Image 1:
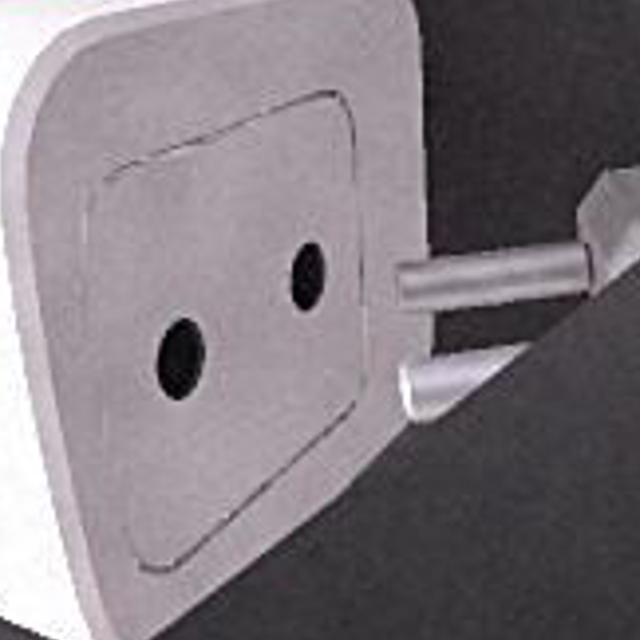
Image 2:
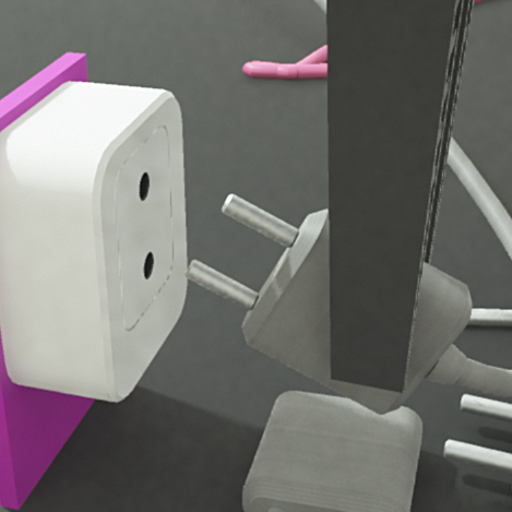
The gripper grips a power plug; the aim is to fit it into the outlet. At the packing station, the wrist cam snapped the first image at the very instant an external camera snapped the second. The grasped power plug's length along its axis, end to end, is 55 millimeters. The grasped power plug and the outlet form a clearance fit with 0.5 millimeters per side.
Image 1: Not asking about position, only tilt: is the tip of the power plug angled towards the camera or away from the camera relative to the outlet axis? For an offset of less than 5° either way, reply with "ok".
Towards
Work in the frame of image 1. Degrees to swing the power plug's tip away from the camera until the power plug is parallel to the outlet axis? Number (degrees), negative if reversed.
23
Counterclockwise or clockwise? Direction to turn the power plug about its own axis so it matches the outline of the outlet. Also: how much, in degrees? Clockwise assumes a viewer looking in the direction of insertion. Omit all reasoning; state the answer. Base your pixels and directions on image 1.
2° clockwise
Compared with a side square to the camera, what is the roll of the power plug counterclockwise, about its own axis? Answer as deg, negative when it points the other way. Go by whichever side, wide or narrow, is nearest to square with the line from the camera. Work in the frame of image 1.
24
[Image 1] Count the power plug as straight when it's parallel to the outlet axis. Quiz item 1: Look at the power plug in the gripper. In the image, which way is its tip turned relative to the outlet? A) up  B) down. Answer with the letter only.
B
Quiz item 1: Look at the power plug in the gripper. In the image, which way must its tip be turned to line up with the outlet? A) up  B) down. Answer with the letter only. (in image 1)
A
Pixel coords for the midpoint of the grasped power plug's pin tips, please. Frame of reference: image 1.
x=399, y=336
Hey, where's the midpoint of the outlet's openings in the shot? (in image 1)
x=249, y=315
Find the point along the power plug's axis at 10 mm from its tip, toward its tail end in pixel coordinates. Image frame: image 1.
x=529, y=318
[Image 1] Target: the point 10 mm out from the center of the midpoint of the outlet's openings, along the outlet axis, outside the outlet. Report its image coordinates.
x=358, y=335
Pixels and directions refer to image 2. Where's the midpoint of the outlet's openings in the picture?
x=146, y=226
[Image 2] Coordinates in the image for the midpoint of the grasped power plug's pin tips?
x=206, y=235
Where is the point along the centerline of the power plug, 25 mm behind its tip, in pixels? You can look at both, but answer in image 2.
x=310, y=291
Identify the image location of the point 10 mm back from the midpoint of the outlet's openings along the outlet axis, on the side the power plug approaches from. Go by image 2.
x=190, y=232
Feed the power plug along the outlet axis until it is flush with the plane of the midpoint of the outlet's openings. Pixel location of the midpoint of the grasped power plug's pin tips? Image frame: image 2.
x=147, y=227
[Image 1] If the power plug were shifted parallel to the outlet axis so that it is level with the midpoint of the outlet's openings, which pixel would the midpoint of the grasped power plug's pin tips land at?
x=251, y=309
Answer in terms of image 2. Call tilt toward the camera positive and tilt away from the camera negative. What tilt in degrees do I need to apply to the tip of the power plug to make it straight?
-19°
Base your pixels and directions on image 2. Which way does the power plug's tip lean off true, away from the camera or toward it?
Toward
